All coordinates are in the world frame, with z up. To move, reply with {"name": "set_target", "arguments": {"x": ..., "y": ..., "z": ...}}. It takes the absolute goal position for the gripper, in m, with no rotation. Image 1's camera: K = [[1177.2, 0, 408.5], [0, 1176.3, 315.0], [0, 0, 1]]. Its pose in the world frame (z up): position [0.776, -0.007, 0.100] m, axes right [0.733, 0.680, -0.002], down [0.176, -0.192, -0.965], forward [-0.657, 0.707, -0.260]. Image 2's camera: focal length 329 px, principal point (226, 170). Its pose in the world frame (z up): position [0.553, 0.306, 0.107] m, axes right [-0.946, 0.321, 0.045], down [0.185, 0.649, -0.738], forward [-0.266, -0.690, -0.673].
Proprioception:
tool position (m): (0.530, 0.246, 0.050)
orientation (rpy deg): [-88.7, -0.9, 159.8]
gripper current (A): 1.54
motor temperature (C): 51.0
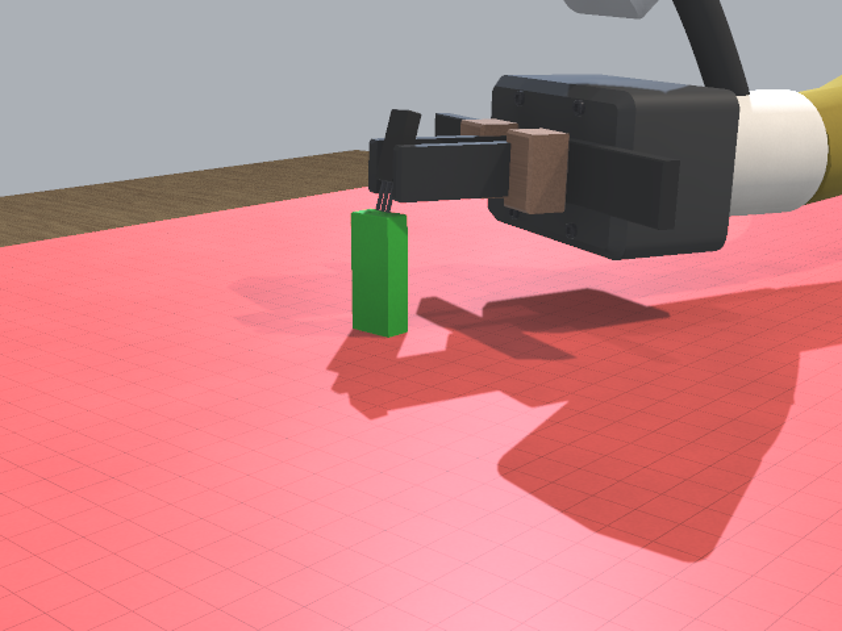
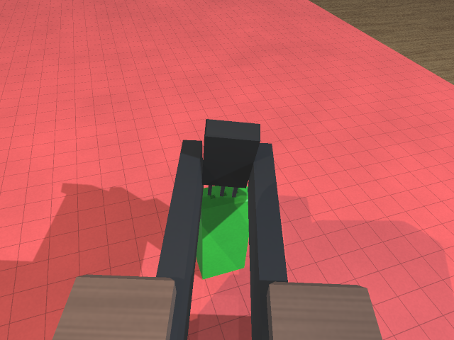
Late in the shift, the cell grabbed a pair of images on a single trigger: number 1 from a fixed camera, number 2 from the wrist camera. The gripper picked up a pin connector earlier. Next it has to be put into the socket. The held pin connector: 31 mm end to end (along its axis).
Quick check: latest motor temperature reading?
51.0 C
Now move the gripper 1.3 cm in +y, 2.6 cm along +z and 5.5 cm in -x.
{"name": "set_target", "arguments": {"x": 0.475, "y": 0.259, "z": 0.076}}
